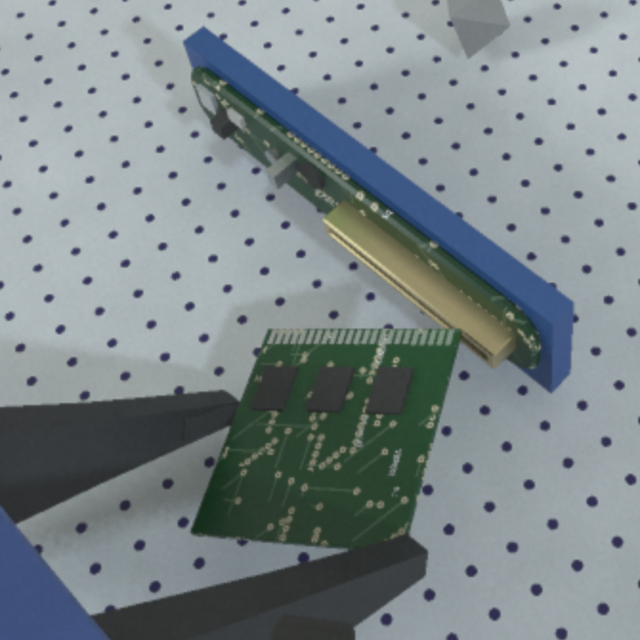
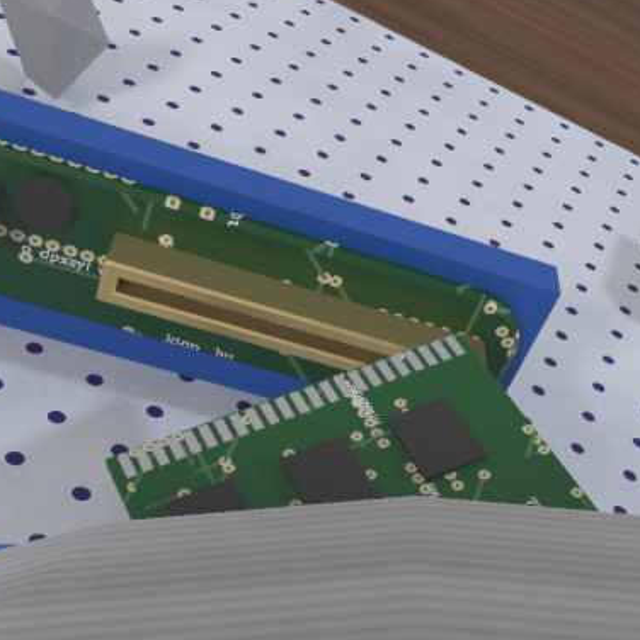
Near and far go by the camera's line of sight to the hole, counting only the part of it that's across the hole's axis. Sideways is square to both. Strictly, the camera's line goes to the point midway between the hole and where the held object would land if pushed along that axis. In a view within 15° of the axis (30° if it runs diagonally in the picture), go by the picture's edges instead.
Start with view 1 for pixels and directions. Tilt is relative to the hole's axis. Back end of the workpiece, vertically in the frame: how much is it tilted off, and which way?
25°, down

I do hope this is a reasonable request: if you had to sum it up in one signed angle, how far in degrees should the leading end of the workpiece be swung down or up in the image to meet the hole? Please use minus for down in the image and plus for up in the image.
-25°

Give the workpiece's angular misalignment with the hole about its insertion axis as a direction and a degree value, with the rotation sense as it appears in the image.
anticlockwise 20 deg

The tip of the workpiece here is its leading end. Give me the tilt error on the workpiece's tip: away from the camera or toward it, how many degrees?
Away from the camera, 16°

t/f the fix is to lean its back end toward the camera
false

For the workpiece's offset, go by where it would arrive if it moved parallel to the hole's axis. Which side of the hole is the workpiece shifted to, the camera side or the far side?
The camera side, 1 mm.

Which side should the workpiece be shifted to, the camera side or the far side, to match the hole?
The far side, 1 mm.

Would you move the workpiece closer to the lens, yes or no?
No
